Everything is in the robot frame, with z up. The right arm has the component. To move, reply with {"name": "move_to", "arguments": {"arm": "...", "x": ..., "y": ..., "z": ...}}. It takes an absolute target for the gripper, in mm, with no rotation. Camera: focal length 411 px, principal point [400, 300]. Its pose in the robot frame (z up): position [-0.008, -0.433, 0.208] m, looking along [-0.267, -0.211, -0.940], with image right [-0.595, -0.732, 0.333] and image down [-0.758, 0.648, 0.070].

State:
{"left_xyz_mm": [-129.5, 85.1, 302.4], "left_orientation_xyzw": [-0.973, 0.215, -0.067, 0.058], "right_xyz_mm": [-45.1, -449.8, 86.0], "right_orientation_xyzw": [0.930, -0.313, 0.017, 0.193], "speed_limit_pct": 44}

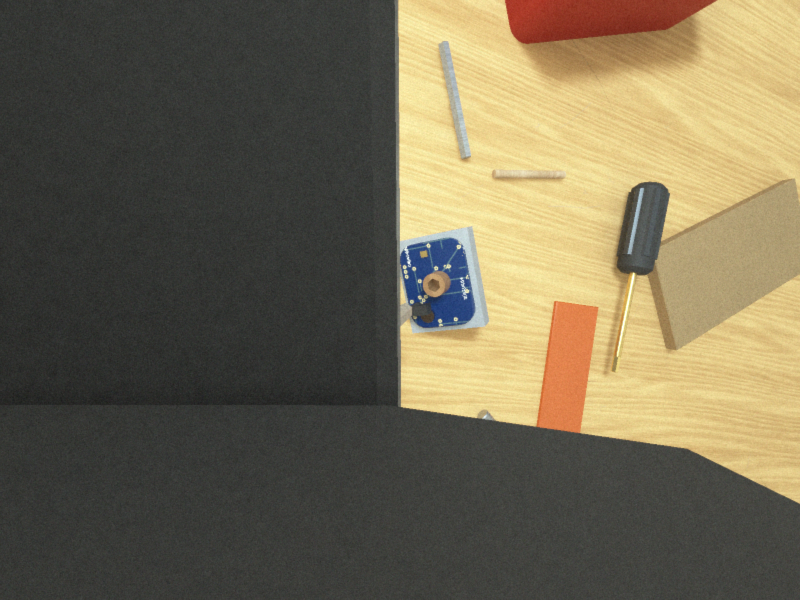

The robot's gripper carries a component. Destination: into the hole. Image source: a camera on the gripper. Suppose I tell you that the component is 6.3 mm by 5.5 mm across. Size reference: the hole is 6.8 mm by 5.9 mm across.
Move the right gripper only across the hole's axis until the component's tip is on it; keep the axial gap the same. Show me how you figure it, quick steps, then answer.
Now at [-45.1, -449.8, 86.0]
Move by [3.0, 3.0, -4.0]
x: -45.1 + 3.0 = -42.1
y: -449.8 + 3.0 = -446.8
z: 86.0 - 4.0 = 82.0
Answer: {"name": "move_to", "arguments": {"arm": "right", "x": -42.1, "y": -446.8, "z": 82.0}}
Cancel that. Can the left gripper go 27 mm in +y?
{"name": "move_to", "arguments": {"arm": "left", "x": -129.5, "y": 112.1, "z": 302.4}}
